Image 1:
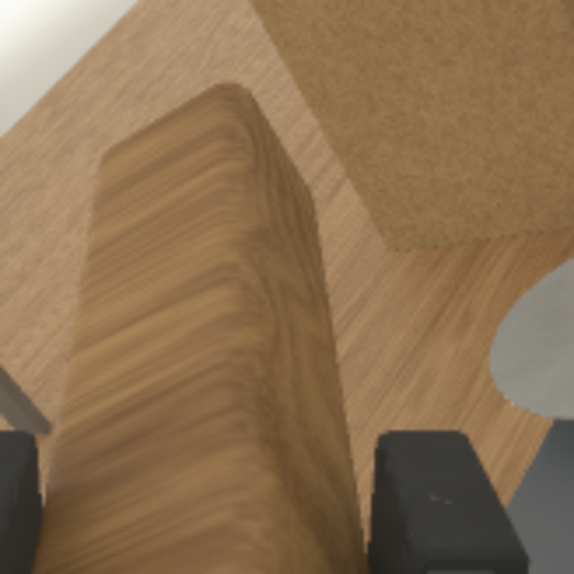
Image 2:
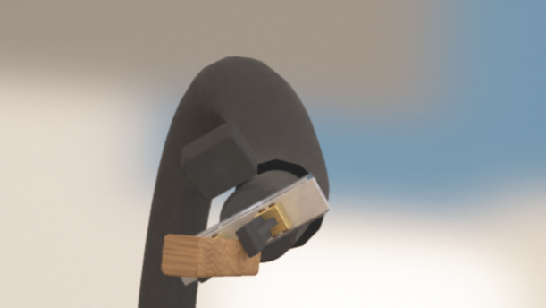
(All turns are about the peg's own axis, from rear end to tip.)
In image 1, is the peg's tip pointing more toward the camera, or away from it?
away
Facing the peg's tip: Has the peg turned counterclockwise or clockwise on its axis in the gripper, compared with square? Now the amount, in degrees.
clockwise, 32 degrees
